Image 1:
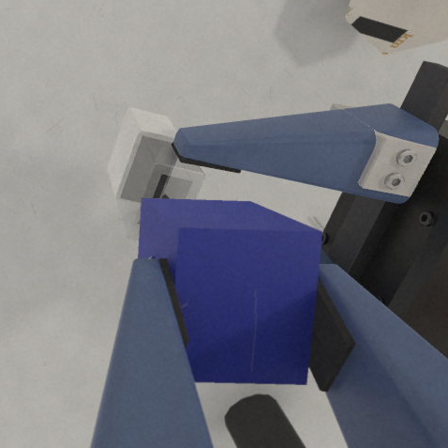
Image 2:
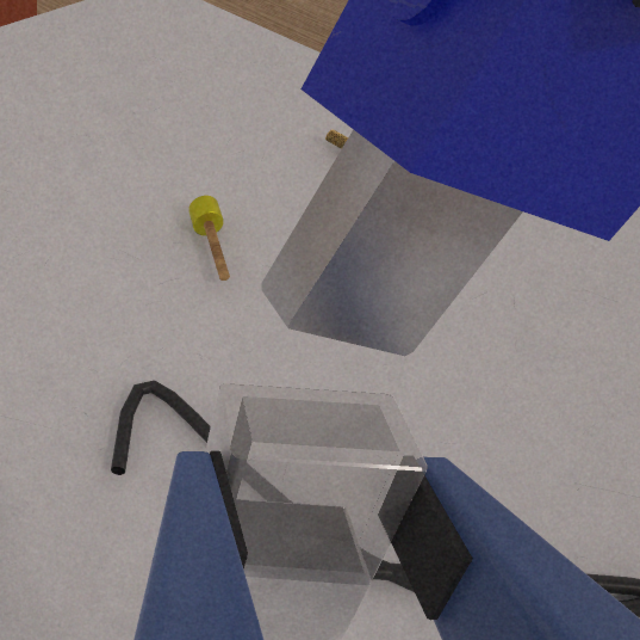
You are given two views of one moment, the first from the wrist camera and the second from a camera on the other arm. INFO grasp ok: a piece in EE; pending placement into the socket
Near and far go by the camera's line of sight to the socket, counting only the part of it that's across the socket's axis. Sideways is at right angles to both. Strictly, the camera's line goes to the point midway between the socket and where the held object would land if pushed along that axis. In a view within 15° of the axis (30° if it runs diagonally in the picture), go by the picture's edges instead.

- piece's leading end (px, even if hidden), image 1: (165, 235)
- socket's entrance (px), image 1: (165, 207)
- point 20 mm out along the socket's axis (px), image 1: (179, 239)
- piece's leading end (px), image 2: (332, 323)
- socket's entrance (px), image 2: (318, 422)
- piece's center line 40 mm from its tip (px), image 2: (512, 61)
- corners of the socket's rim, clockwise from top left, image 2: (242, 396), (379, 405), (400, 451), (252, 441)
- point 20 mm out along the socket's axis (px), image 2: (352, 321)
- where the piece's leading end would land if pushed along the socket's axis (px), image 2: (305, 408)
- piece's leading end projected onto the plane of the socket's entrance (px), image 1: (154, 208)
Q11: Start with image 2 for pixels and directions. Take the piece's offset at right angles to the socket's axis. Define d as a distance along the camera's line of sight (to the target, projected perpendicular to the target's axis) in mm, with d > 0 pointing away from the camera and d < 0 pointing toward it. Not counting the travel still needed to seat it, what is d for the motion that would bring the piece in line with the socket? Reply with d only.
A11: -2.6
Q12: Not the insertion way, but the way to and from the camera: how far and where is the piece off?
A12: 2.6 mm too far from the camera
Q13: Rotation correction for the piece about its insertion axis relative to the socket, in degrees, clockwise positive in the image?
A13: +12.2
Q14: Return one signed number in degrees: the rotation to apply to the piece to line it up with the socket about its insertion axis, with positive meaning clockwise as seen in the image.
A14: 12.2
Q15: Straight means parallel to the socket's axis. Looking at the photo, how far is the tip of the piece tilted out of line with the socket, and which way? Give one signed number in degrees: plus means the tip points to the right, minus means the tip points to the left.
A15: -14.8°
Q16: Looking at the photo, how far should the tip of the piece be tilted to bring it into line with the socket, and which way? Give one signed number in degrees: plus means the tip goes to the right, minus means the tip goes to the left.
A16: 14.8°
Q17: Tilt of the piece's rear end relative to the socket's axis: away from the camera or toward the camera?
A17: away
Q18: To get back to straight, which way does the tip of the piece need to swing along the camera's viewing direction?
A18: Away from the camera
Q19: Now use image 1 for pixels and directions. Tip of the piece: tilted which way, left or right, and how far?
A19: 8.5° to the left
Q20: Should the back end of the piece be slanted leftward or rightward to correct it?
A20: It should be slanted leftward.
